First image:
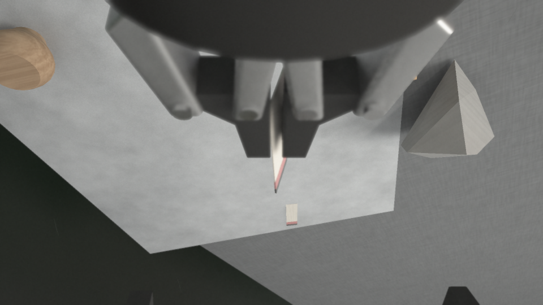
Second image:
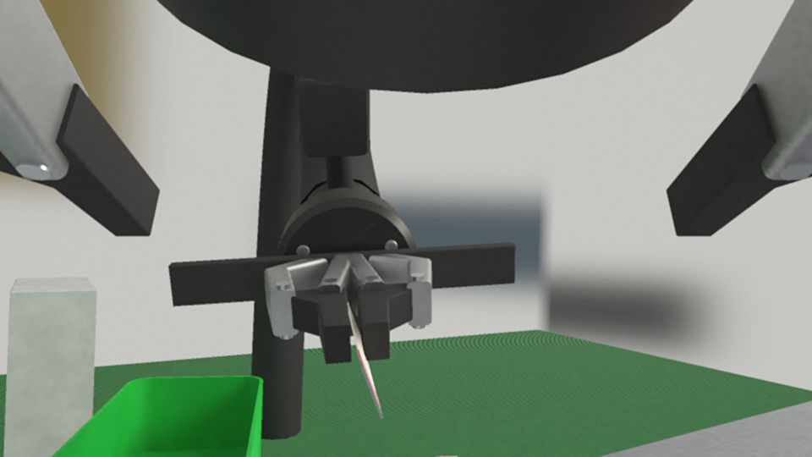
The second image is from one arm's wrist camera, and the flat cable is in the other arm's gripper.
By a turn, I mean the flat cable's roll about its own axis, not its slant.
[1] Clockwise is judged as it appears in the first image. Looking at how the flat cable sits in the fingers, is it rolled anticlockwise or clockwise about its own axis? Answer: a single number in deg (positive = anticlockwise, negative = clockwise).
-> -17
